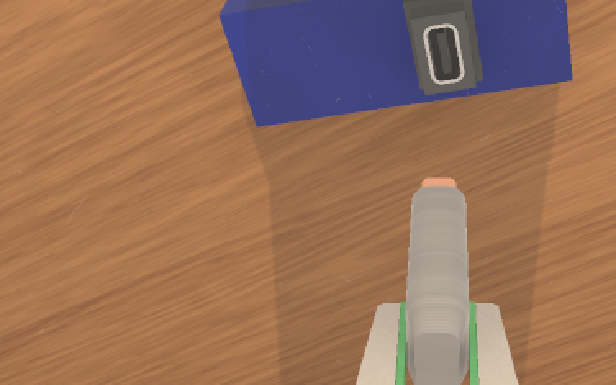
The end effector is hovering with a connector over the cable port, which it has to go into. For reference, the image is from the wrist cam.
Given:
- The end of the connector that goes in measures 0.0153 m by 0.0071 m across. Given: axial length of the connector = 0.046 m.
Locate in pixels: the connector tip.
[439, 207]
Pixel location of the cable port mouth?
[444, 54]
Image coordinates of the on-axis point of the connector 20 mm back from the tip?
[438, 267]
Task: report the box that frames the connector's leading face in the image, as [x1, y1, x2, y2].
[421, 176, 456, 237]
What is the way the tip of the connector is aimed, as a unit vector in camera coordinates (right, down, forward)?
[0.00, -0.60, 0.80]
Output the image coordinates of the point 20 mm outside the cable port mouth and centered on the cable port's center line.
[444, 87]
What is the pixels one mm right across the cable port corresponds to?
3.6
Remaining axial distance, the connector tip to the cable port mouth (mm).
74.5 mm
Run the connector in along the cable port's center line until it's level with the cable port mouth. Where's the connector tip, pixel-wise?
[440, 55]
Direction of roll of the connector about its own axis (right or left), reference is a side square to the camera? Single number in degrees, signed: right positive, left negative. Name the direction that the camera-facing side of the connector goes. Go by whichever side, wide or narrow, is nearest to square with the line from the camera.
-0.8
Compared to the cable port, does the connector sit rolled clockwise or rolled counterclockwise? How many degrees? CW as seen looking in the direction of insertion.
9.3° clockwise
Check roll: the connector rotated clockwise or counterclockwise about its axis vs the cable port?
Clockwise
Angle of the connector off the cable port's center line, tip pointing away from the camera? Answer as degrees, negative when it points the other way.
0.1
